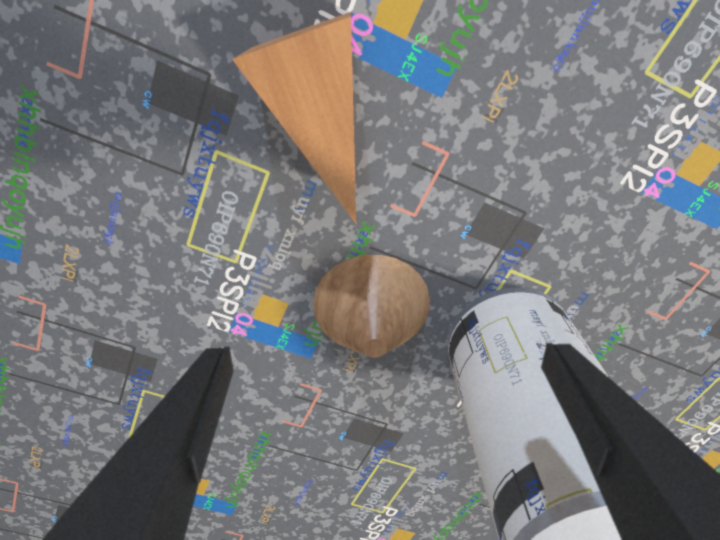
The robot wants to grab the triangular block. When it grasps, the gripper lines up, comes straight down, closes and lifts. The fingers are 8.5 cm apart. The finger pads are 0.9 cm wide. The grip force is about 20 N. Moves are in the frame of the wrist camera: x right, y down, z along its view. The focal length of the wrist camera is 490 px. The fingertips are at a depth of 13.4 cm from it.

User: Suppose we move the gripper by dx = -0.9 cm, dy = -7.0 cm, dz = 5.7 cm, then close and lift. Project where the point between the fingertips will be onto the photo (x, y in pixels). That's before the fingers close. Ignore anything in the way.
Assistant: [358, 151]

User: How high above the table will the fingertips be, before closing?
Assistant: 2.5 cm

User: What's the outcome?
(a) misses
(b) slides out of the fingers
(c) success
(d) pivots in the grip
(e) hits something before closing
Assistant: c

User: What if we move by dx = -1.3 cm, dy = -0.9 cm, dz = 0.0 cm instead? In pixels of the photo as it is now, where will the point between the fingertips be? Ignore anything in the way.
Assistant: [340, 321]

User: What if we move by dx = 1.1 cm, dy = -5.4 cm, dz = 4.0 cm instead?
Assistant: [413, 183]

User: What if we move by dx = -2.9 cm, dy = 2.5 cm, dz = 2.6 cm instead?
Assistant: [296, 419]

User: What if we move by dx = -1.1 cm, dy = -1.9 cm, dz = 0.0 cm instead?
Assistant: [347, 287]
